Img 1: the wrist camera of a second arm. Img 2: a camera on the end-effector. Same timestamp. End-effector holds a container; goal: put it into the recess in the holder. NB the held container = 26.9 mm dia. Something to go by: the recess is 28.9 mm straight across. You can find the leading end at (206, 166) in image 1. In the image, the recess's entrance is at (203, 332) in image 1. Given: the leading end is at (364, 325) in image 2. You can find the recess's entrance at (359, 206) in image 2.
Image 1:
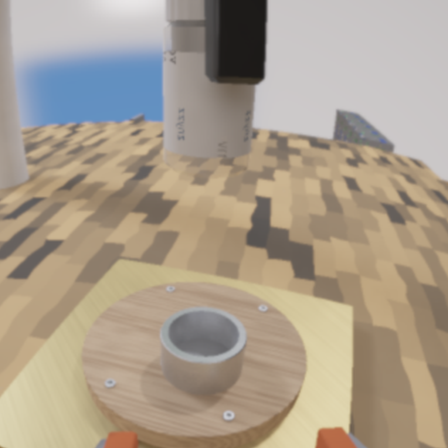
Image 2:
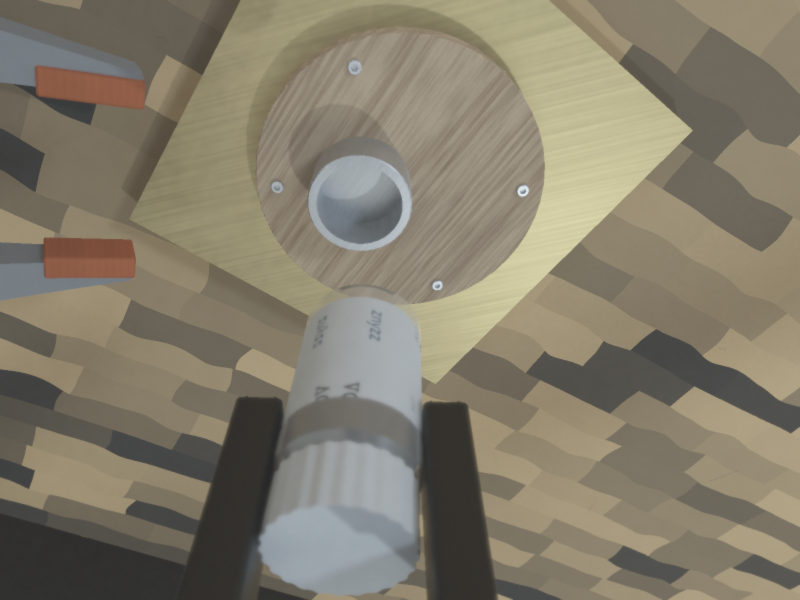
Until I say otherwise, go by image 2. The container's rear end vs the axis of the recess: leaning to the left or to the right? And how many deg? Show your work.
Leading end at (364, 325)
50 mm back along its center line: (344, 505)
If it were straight, that would be at (353, 504)
The difference has a component of 9.1 px to the left
At about 5.88 px/mm, that's 9.1 / 5.88 = 1.5 mm
Its rear end leans asin(1.5 / 50) = 2° that way, so its leading end points to the right
=> 2 degrees left

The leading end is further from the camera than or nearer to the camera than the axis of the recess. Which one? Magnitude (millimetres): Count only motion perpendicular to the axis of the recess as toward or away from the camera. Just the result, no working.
0.5 mm nearer

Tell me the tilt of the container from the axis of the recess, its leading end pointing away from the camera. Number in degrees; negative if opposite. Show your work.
Leading end at (364, 325)
50 mm back along its center line: (344, 505)
If it were straight, that would be at (353, 504)
The difference has a component of 2.3 px further from the camera
At about 3.64 px/mm, that's 2.3 / 3.64 = 0.6 mm
Its rear end leans asin(0.6 / 50) = 1° that way, so its leading end points nearer to the camera
=> -1

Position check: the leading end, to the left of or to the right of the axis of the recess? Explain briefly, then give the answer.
Leading end at (364, 325), recess at (359, 206)
Gap along the axis ≈ 66.3 mm
Pushed straight in, it lands at (371, 205)
Its miss has a component of 11.6 px to the right
Scale that way ≈ 2.99 px/mm
Offset = 11.6 / 2.99 = 3.9 mm
=> Right
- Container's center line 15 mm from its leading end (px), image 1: (208, 122)
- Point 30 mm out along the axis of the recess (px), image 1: (207, 267)
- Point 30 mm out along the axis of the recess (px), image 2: (355, 250)
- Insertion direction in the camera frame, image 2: [-0.02, -0.57, 0.82]
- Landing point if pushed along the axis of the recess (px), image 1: (200, 326)

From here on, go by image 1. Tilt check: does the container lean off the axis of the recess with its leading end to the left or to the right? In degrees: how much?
1 degree left
